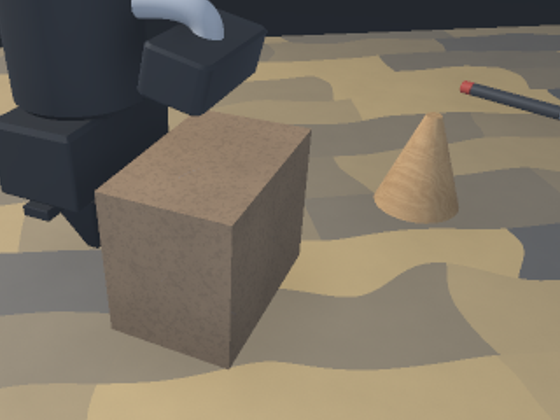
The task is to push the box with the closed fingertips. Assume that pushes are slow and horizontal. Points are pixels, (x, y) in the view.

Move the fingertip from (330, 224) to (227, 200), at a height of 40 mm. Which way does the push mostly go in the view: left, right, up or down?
left

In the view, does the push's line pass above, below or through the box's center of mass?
Above it

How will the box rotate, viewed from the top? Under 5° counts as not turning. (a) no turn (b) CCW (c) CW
b
